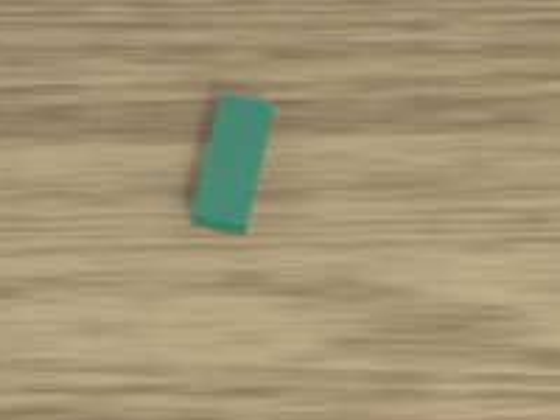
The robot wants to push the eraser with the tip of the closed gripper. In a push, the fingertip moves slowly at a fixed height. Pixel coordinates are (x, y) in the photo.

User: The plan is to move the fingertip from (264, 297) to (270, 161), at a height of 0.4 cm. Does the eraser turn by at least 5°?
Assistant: No
